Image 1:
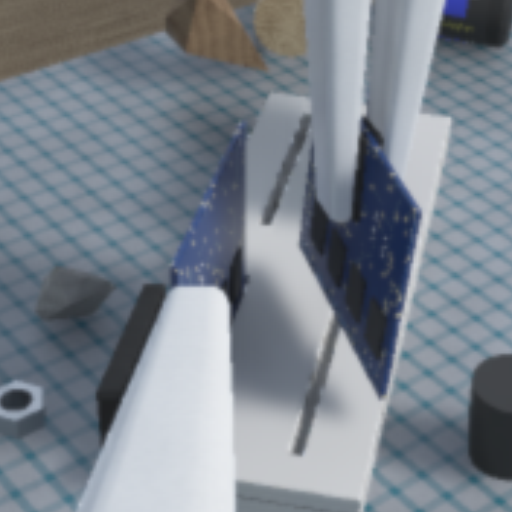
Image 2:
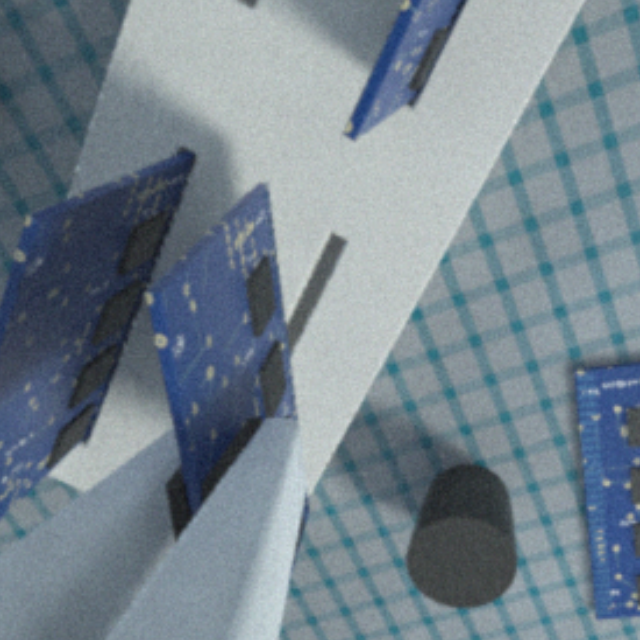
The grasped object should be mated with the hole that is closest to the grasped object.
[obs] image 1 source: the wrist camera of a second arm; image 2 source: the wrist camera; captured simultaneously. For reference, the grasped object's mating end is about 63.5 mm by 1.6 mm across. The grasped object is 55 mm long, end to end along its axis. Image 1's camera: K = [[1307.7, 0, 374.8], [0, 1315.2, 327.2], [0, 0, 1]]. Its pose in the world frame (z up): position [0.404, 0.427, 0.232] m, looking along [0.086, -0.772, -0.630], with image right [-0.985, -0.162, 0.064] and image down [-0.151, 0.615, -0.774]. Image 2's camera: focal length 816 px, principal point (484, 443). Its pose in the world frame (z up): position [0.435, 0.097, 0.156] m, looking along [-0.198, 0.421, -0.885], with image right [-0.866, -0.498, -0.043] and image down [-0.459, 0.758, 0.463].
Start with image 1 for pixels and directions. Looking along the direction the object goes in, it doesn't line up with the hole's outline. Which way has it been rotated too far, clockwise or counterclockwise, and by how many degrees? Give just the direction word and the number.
counterclockwise 30

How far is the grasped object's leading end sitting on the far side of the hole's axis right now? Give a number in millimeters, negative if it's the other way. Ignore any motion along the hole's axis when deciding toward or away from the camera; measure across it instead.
9.2

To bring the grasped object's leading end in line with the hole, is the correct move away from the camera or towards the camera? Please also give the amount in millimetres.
Towards, 9.2 mm

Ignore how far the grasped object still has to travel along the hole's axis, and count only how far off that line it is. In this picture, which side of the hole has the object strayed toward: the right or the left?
It has strayed toward the right.

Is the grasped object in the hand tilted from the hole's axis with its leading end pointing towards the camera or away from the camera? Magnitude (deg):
0°

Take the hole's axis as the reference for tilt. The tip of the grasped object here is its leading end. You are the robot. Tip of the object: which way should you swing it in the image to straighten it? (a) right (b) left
a

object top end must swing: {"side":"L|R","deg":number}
{"side":"L","deg":4}

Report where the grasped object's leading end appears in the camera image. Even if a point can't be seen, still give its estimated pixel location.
(339, 318)

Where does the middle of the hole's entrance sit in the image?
(321, 365)

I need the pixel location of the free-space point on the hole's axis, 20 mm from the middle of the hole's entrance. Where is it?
(325, 304)

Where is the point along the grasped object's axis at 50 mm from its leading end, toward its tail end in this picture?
(365, 152)

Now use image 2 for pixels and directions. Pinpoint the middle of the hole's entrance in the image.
(267, 381)

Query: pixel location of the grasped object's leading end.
(286, 363)

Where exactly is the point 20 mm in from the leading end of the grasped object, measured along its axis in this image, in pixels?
(263, 414)

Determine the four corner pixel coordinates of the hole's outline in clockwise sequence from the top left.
(330, 232), (345, 241), (214, 507), (200, 500)

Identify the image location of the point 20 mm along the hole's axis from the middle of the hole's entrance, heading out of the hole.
(235, 427)

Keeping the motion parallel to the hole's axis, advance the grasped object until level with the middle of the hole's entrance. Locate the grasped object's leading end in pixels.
(298, 347)

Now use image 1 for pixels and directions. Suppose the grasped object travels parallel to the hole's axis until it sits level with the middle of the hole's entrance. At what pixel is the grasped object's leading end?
(337, 343)

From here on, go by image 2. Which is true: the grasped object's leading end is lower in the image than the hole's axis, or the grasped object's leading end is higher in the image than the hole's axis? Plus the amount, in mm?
Higher, 7.3 mm

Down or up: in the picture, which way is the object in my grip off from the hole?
up
